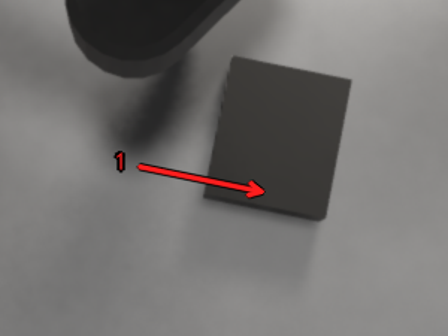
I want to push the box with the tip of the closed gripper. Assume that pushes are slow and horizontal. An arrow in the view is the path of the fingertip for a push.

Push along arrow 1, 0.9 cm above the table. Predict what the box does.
It slides, and turns counterclockwise by about 30° (seen from above).
